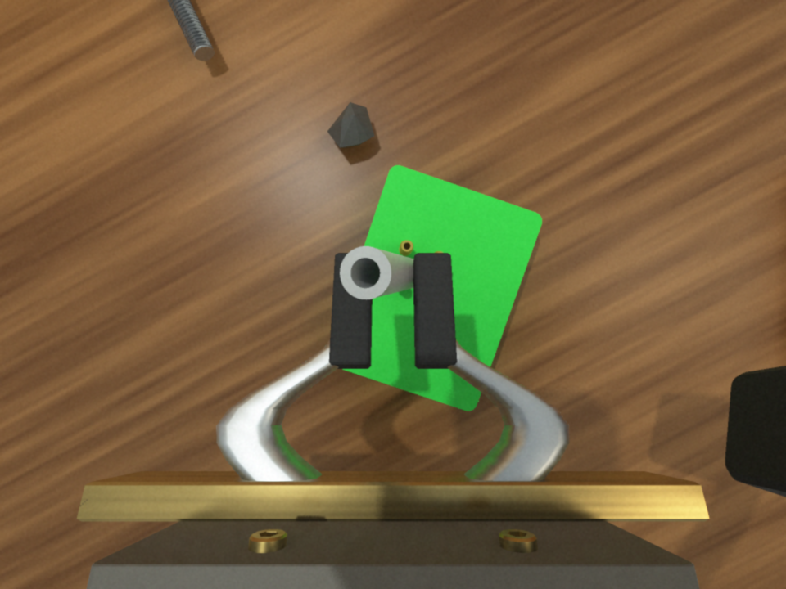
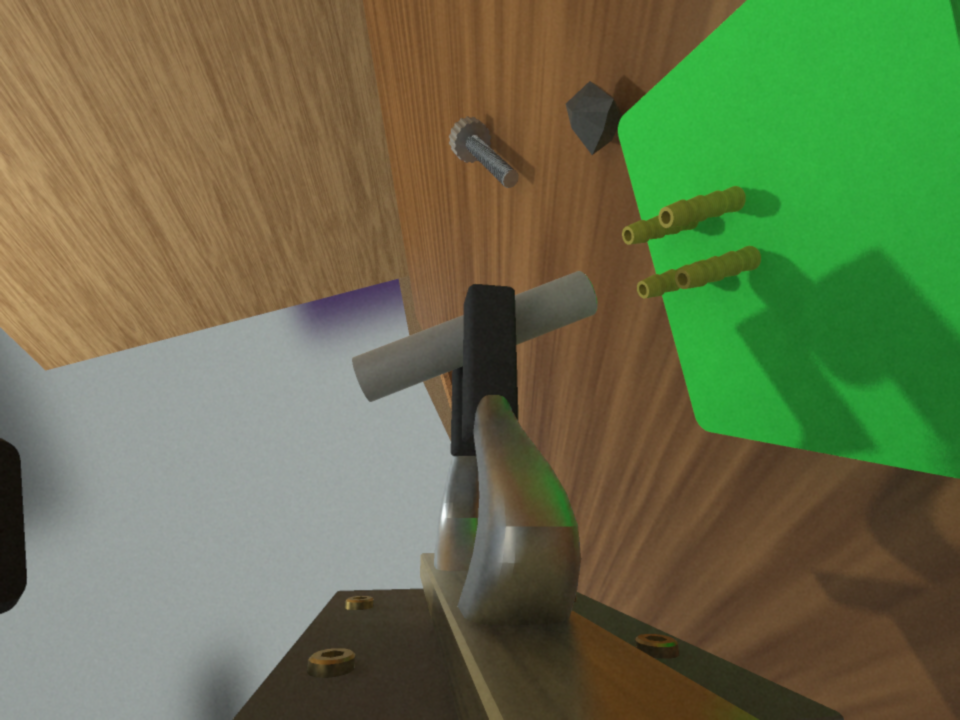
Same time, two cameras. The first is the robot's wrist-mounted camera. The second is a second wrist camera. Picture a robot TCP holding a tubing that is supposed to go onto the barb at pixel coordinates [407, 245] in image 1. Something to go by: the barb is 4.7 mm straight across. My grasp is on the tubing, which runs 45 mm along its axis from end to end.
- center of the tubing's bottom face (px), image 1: x=408, y=273
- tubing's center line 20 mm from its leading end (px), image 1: x=394, y=273
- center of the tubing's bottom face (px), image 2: x=586, y=292
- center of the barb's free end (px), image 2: x=627, y=235
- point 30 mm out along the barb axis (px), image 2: x=494, y=271
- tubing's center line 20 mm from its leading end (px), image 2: x=490, y=330
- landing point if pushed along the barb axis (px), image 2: x=647, y=274
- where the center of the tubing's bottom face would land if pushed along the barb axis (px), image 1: x=406, y=273
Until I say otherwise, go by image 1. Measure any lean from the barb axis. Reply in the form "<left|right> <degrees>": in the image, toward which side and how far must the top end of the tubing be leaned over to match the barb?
right 11.4
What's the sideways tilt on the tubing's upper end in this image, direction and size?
Left, 11.4°
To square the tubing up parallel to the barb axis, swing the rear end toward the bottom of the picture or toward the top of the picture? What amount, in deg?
0.4 deg up
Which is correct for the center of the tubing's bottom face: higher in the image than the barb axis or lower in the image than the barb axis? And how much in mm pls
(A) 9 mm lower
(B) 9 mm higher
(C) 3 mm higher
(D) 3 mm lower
A
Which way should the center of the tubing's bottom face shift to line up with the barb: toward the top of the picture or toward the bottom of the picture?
up
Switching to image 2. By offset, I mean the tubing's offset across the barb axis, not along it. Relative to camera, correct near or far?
Far
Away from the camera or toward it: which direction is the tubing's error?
Toward the camera.
